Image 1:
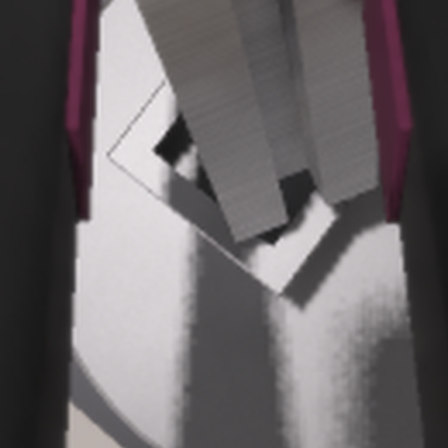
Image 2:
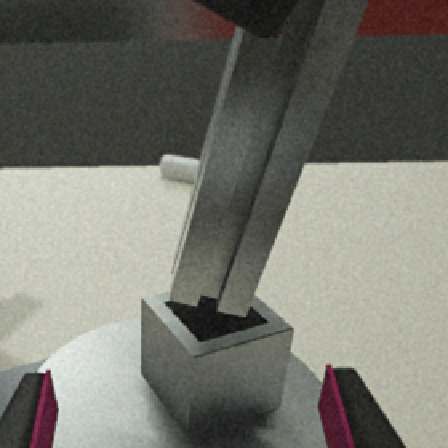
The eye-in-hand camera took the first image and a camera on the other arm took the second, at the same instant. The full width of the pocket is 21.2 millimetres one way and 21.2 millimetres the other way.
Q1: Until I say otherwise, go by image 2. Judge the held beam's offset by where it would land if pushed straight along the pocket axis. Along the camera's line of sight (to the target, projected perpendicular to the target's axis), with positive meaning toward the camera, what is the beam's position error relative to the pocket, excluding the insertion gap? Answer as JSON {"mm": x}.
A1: {"mm": 2.2}
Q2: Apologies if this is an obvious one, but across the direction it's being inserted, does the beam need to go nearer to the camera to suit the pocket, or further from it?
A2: further
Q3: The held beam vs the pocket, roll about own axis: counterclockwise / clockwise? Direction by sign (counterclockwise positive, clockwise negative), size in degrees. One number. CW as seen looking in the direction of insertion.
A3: -30
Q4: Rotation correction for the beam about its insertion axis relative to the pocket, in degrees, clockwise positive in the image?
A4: -30
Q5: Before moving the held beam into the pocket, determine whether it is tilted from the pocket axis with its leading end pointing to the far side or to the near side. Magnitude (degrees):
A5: 1° to the far side
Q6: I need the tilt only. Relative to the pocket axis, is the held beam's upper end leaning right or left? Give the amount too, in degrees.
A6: 12° right
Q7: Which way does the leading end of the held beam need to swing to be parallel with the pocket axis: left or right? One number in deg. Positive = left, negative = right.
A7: -12
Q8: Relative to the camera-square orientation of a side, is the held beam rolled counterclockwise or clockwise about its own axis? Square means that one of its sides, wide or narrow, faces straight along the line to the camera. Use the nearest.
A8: Counterclockwise
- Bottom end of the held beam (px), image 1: (277, 144)
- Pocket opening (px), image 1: (256, 137)
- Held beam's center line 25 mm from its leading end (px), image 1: (263, 87)
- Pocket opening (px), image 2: (214, 312)
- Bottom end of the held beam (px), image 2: (207, 286)
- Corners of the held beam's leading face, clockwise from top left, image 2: (172, 259), (243, 275), (245, 317), (168, 300)
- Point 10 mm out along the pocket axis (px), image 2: (217, 280)
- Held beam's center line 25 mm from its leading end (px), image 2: (235, 201)
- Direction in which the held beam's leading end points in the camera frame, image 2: [-0.17, 0.75, 0.64]
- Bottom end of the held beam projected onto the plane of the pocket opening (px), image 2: (205, 315)
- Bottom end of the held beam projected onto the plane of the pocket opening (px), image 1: (277, 149)
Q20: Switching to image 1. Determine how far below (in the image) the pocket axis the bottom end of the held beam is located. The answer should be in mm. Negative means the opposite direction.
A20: 1.7
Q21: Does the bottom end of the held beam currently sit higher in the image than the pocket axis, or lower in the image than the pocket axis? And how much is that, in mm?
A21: 1.7 mm lower
